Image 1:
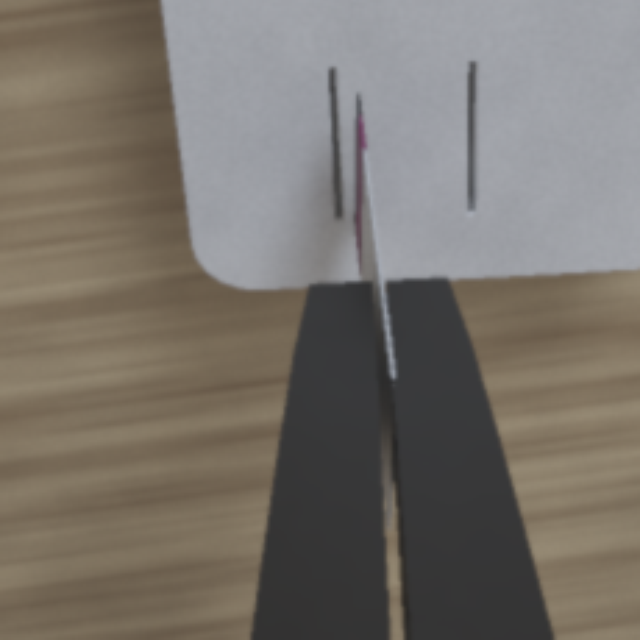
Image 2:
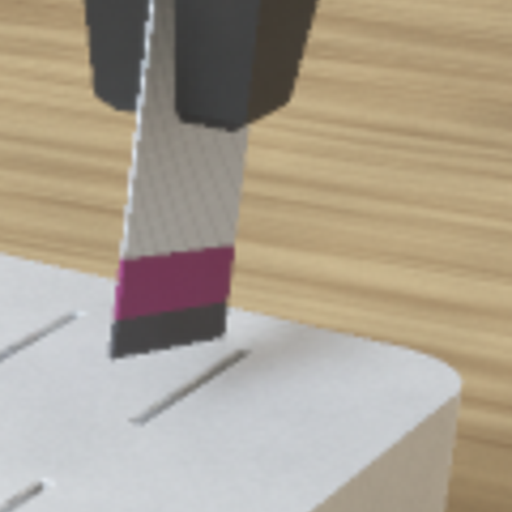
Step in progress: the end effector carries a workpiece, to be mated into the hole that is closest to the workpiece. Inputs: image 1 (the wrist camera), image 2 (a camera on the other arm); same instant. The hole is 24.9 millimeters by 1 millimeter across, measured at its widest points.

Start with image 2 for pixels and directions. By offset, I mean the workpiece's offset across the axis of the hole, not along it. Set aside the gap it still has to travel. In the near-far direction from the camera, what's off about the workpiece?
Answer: It's too far from the camera.

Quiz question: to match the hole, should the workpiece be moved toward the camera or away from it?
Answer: Toward it

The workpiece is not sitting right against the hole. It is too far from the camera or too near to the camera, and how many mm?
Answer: Too far from the camera, by 1.2 mm.

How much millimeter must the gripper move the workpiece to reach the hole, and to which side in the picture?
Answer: 2.6 mm to the right

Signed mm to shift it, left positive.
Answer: -2.6 mm

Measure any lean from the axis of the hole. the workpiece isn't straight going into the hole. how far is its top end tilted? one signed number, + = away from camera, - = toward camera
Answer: +11°

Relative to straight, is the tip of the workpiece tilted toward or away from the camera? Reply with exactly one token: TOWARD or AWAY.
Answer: TOWARD

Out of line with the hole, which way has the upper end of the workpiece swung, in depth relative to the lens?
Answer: Away from the lens
